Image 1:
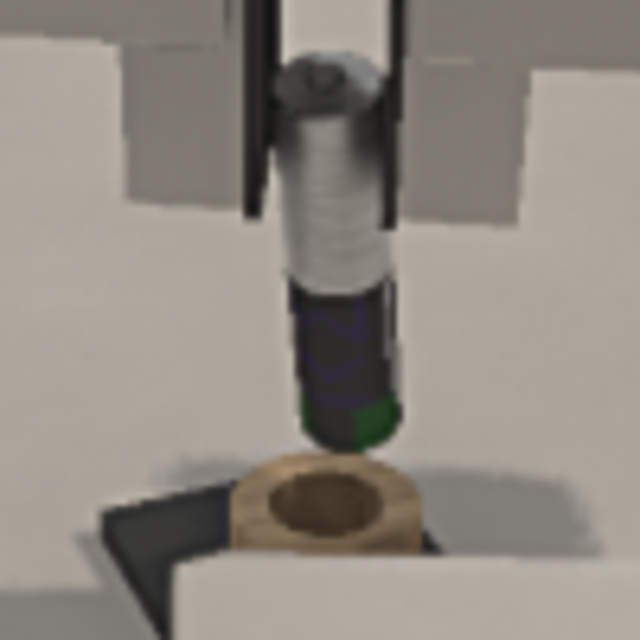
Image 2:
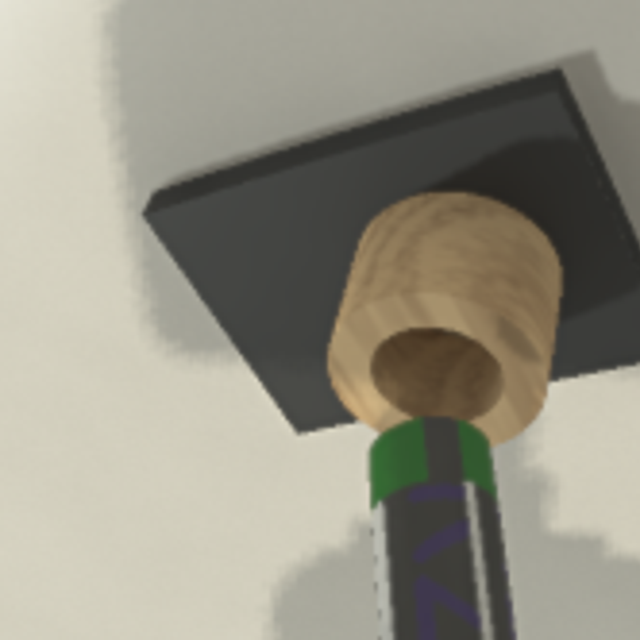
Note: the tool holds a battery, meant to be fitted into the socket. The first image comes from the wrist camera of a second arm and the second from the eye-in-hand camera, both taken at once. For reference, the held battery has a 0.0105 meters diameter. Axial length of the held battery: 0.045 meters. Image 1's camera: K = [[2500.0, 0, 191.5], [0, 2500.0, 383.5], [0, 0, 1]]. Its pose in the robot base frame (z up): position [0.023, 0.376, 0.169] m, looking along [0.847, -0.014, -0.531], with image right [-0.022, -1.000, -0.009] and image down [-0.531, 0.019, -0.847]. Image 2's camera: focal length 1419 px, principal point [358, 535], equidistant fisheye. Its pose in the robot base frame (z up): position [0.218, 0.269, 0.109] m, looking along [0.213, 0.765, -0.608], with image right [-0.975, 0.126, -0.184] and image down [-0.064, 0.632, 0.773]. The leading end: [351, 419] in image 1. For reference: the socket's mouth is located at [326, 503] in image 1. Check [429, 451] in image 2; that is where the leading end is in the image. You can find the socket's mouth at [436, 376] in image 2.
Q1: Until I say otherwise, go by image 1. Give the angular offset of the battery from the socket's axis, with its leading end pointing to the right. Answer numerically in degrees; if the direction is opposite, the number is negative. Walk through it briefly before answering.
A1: Leading end at [351, 419]
30 mm back along its center line: [334, 199]
If it were straight, that would be at [358, 157]
The difference has a component of 22.9 px to the left
At about 10.52 px/mm, that's 22.9 / 10.52 = 2.2 mm
Its back end leans asin(2.2 / 30) = 4° that way, so its leading end points to the right
Final answer: 4
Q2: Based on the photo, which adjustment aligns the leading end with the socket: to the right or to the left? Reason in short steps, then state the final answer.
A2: Leading end at [351, 419], socket at [326, 503]
Gap along the axis ≈ 11.3 mm
Pushed straight in, it lands at [348, 509]
Its miss has a component of 22.2 px to the right
Scale that way ≈ 9.52 px/mm
Offset = 22.2 / 9.52 = 2.3 mm
Final answer: left
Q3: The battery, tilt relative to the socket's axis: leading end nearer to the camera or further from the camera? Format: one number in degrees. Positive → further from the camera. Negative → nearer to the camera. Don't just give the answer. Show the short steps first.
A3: If it were straight, the battery would be seen about 57° from end-on
It's seen about 44° from end-on
Its back end leans 57 - 44 = 13° nearer to the camera, so its leading end points further from the camera
Final answer: 13
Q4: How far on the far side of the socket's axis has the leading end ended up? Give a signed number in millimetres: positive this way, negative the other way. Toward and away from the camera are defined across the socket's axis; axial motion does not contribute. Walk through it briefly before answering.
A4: Image 1: leading end at [351, 419], socket at [326, 503]
Image 2: leading end at [429, 451], socket at [436, 376]
Let g be the gap along the axis, d the offset away from image 1's camera, and s the offset to the right in image 1
s ≈ 2.3 mm
In image 1 it looks 8.7 mm out along the axis: 0.82 g + 0.57 d = 8.7
In image 2 it looks 0.7 mm across the axis (right is positive): -0.99 d - 0.15 s = 0.7
Solving: g = 11.3 mm, d = -1.1 mm
Final answer: -1.1
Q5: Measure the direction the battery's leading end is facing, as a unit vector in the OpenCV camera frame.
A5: [0.10, 0.70, 0.71]
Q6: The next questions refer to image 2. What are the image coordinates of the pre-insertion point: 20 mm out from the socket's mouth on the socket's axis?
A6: [400, 548]
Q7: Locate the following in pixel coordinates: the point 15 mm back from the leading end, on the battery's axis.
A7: [444, 602]
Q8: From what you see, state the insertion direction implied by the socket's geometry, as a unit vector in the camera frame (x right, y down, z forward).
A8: [0.18, -0.77, 0.61]
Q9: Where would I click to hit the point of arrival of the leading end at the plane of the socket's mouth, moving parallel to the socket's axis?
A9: [448, 359]
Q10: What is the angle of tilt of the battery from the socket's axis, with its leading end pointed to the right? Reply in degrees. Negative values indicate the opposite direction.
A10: -14
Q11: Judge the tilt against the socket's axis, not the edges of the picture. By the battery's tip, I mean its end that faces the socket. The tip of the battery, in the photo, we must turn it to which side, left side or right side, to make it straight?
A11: right
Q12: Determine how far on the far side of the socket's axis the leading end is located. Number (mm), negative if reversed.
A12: -2.5
